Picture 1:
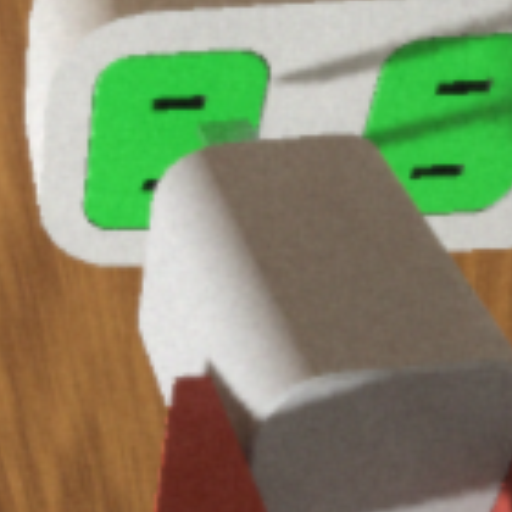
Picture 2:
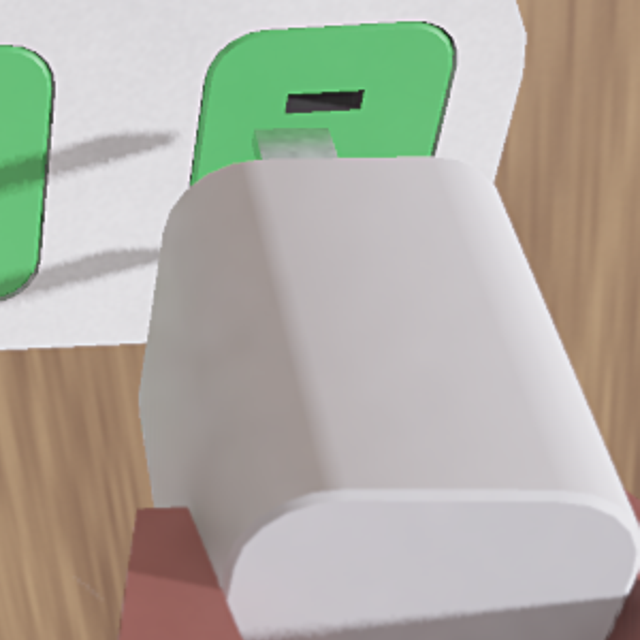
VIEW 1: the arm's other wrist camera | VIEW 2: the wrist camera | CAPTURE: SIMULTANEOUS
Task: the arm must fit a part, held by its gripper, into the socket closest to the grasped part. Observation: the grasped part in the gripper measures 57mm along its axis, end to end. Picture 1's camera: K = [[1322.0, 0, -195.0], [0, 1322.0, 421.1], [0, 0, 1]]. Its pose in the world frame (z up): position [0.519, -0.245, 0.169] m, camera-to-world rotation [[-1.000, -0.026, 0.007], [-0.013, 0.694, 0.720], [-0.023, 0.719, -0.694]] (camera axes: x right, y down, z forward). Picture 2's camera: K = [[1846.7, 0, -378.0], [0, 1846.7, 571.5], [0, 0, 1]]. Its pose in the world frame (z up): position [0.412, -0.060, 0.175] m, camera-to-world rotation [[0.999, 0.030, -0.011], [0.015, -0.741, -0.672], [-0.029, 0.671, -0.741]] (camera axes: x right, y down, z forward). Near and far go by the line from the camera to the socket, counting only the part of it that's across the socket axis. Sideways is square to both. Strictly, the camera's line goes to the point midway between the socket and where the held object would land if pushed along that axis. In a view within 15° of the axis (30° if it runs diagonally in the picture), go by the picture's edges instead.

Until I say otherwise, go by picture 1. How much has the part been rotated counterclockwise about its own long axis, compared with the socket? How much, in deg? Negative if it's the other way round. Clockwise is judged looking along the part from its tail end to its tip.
0.0

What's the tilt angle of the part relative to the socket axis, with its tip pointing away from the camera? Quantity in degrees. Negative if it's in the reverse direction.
0.9

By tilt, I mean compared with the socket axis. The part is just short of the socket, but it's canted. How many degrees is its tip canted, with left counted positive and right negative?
+4.8°

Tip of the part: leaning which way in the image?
Left
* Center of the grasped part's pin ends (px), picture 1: (214, 167)
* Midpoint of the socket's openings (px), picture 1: (172, 145)
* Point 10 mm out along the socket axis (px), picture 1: (186, 190)
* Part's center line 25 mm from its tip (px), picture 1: (273, 286)
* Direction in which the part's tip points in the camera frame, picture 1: [-0.04, -0.68, 0.73]
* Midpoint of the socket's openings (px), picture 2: (312, 164)
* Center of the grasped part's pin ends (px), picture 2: (276, 194)
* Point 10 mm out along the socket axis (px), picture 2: (340, 221)
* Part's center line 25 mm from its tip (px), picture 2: (323, 366)
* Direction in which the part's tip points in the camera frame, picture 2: [0.10, -0.70, 0.70]
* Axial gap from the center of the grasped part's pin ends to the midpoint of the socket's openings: 5.2 mm
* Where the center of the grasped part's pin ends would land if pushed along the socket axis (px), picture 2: (263, 165)
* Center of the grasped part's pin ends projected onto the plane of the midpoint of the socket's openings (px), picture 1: (206, 144)
